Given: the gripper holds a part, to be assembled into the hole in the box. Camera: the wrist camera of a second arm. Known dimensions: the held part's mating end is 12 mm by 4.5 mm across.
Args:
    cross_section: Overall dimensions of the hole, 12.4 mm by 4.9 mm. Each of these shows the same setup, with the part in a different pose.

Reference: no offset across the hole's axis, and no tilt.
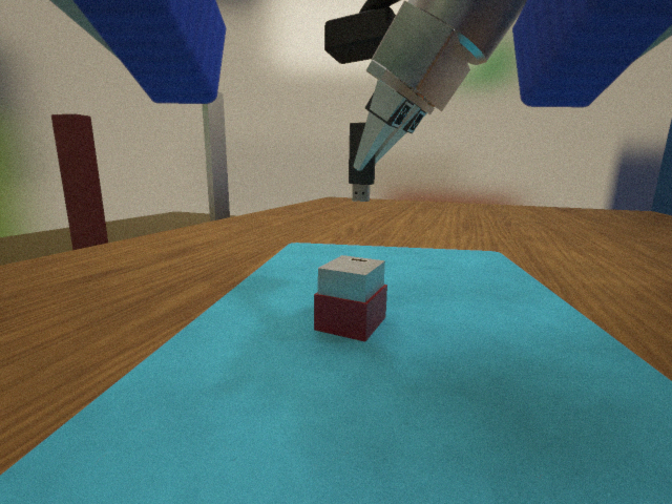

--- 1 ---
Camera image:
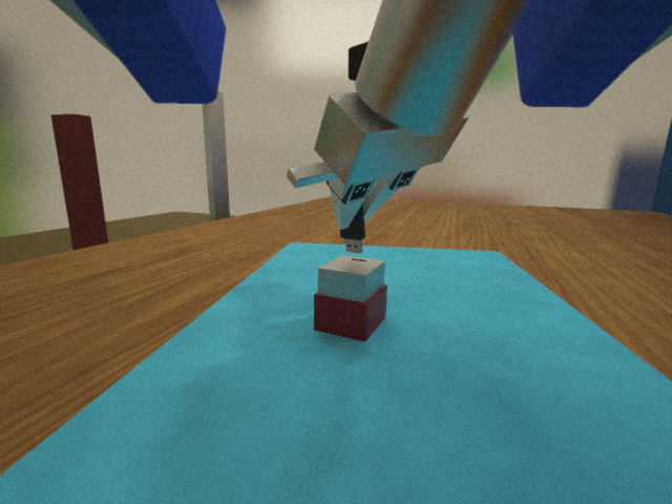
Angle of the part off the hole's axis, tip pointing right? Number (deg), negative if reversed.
7
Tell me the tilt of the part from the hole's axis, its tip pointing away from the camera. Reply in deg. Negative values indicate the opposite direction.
14
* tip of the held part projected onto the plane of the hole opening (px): x=354, y=260
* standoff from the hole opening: 7 mm

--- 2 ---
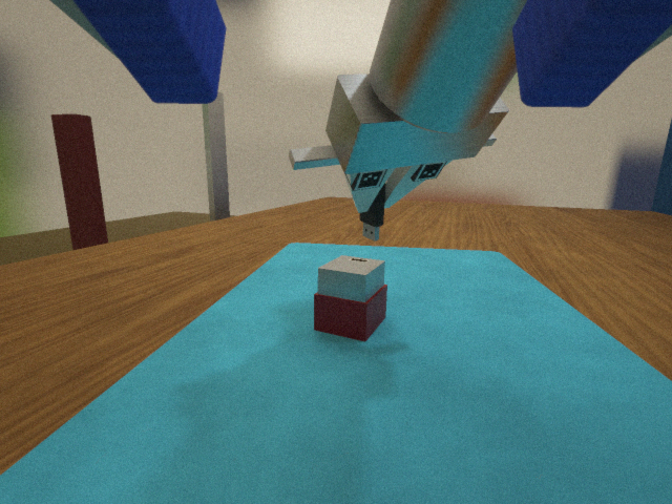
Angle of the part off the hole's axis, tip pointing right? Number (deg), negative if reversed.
0
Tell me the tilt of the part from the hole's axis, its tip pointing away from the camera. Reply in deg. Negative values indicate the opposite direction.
15
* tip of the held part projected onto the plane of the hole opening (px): x=369, y=262
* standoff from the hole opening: 19 mm

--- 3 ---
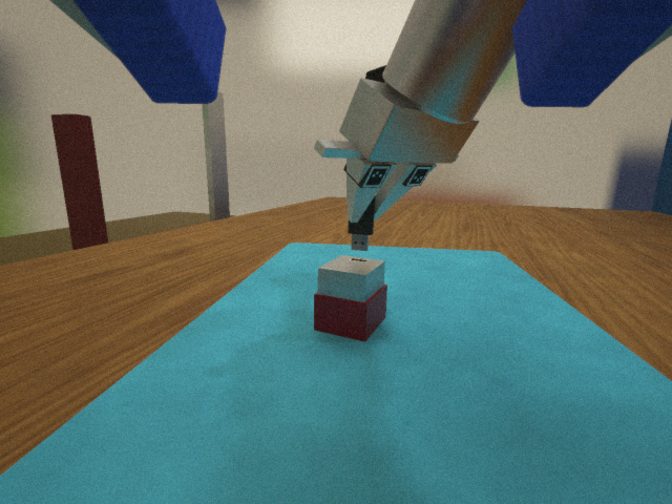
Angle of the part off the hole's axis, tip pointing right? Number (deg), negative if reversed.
-1
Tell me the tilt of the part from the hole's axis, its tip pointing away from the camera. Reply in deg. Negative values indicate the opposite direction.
-5
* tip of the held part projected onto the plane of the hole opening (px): x=359, y=260
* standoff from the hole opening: 8 mm

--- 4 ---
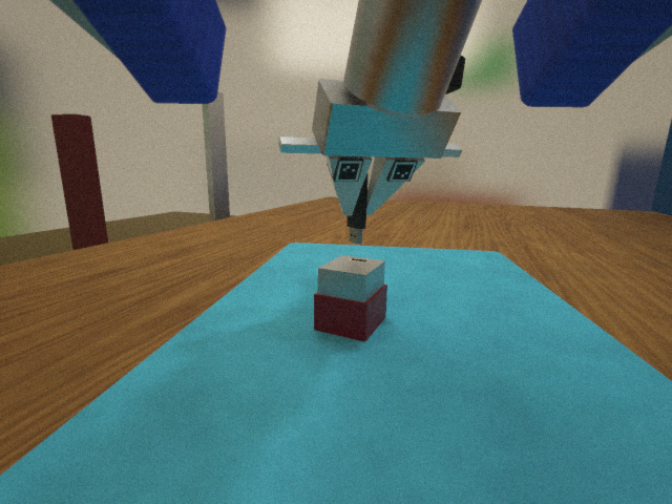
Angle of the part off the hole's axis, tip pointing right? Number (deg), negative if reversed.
-1
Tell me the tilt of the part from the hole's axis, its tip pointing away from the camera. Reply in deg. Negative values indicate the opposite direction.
-1
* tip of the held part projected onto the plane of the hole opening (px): x=355, y=256
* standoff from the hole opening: 11 mm

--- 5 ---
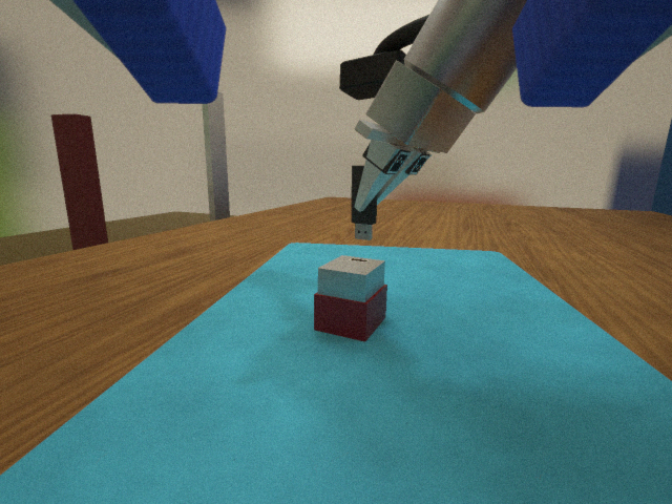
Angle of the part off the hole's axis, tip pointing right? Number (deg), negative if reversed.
1
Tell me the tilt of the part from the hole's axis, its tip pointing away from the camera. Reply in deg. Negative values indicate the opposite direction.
1
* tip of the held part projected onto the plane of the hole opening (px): x=362, y=259
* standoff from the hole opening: 16 mm

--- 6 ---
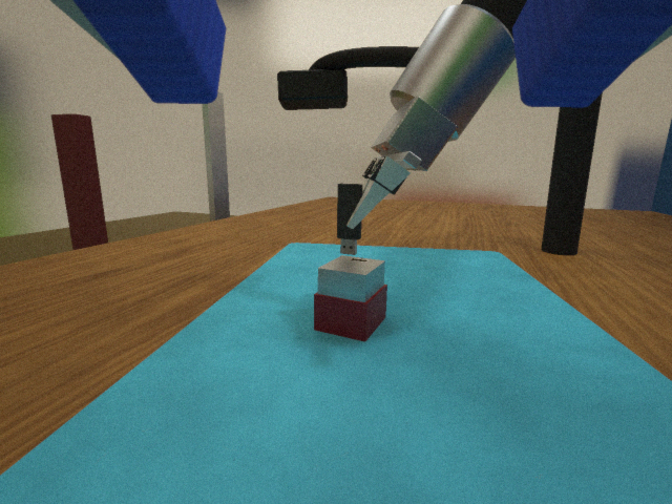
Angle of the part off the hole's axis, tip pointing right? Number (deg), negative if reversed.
0
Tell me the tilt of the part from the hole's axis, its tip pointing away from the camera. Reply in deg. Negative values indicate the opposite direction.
0
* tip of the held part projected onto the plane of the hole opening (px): x=348, y=257
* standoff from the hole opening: 3 mm

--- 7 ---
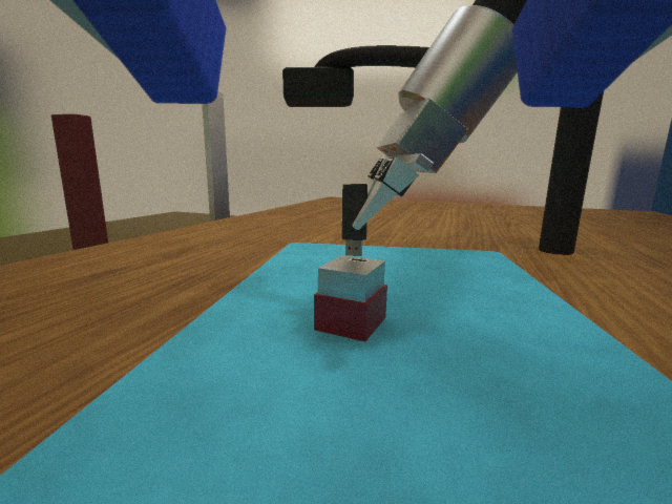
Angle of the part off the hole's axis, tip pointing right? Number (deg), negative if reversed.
1
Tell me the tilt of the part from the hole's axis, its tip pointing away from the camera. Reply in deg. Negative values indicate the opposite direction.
-9
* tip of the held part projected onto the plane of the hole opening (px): x=353, y=259
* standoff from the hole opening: 3 mm
